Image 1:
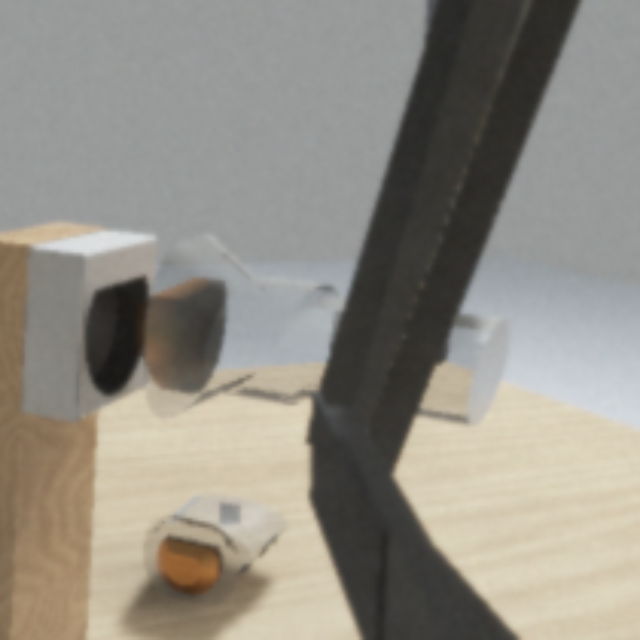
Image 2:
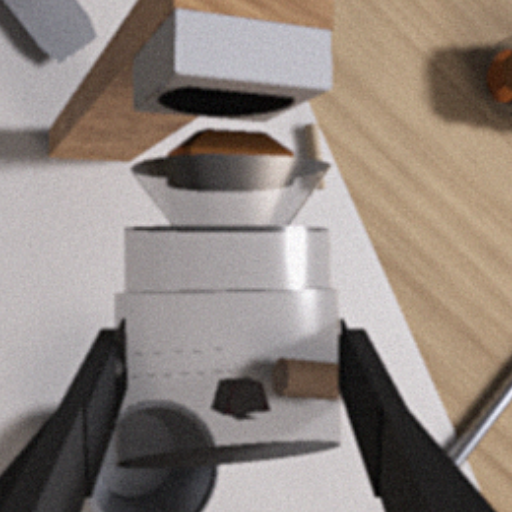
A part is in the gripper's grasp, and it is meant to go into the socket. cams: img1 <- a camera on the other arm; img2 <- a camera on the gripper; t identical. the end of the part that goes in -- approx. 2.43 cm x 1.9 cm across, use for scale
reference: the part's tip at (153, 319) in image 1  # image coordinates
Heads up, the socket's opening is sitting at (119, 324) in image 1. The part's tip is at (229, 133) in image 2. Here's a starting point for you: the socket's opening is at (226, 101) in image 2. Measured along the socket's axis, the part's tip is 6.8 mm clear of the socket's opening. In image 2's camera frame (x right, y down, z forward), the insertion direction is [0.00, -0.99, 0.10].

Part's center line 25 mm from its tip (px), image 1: (284, 339)
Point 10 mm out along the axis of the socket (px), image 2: (226, 152)
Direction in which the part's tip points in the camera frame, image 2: [-0.01, -0.99, 0.10]
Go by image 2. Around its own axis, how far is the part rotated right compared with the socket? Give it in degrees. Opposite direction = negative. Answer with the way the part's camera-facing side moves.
-2
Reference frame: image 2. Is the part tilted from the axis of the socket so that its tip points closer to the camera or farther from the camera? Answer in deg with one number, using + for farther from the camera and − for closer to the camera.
0
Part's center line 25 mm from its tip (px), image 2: (231, 264)
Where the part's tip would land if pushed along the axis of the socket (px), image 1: (119, 314)
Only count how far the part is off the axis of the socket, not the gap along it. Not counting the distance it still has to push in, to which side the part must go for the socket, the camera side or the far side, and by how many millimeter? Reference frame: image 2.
To the far side, 2 mm.
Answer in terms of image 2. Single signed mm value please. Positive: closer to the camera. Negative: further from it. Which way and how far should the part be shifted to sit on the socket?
-2
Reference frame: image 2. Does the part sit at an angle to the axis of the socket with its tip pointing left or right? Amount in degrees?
1° left
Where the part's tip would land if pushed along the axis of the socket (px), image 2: (229, 99)
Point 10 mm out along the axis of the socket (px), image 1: (168, 332)
